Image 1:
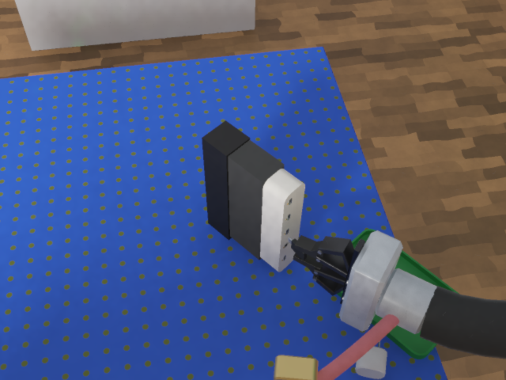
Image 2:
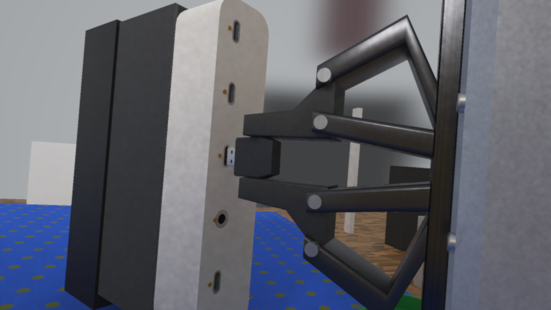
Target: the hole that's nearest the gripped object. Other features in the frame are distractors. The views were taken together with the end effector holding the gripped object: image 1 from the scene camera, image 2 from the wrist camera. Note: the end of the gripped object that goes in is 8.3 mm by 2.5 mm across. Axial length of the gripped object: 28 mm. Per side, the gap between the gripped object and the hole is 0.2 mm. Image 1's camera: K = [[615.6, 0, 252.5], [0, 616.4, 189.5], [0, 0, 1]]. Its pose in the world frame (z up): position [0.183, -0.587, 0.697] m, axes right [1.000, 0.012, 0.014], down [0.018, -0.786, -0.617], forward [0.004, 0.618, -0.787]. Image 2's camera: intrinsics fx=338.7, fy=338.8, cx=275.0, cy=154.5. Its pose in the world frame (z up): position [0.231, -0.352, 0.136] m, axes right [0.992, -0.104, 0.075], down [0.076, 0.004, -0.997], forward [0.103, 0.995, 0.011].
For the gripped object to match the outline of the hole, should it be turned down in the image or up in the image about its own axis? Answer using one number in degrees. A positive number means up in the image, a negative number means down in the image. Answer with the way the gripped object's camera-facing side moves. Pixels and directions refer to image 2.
0
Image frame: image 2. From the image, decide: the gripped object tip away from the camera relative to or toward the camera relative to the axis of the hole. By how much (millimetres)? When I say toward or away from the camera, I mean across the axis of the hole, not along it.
toward, 6.0 mm
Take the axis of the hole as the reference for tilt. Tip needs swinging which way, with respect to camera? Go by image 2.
Toward the camera.
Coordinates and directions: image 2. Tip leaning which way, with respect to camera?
Away from the camera.
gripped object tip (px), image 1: (289, 238)
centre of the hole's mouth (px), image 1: (287, 231)
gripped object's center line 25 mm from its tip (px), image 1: (303, 254)
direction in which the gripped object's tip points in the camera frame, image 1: [-0.59, -0.62, 0.52]
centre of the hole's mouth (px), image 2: (226, 156)
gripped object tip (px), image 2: (229, 156)
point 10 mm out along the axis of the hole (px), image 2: (243, 157)
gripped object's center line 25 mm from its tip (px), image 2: (270, 157)
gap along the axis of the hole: 7.6 mm
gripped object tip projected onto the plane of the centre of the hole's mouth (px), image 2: (216, 155)
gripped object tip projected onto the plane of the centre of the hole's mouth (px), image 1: (283, 234)
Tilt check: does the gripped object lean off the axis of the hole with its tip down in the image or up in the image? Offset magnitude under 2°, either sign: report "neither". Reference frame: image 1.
up
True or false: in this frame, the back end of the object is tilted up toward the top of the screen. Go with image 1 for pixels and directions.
False
